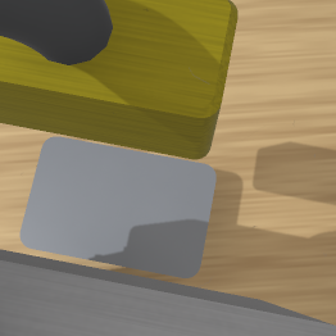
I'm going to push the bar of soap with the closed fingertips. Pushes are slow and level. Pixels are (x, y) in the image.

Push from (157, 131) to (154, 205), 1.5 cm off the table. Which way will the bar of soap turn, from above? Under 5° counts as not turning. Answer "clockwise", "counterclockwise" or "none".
clockwise

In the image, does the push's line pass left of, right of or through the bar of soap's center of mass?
Right of it

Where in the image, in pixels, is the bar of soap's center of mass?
(123, 209)
